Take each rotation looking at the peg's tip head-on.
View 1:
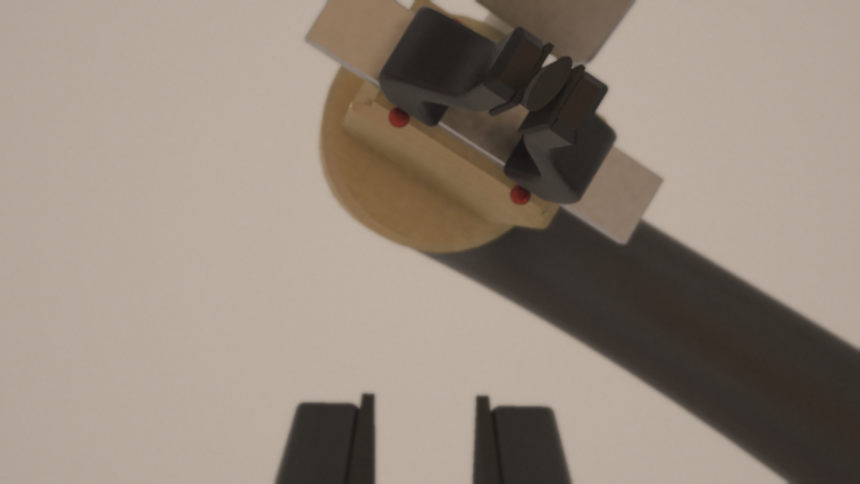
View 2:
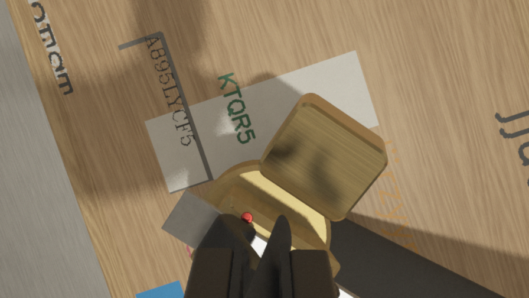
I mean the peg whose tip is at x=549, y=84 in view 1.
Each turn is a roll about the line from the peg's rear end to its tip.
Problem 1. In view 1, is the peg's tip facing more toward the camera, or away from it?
Toward
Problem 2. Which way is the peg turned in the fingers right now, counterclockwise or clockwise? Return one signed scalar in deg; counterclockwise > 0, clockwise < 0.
-4.4
